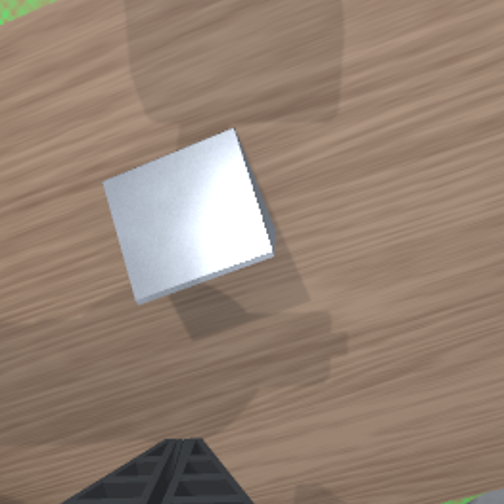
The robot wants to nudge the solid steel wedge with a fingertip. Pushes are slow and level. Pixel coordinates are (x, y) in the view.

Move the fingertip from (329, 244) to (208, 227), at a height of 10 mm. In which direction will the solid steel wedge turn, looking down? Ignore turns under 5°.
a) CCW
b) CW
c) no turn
c
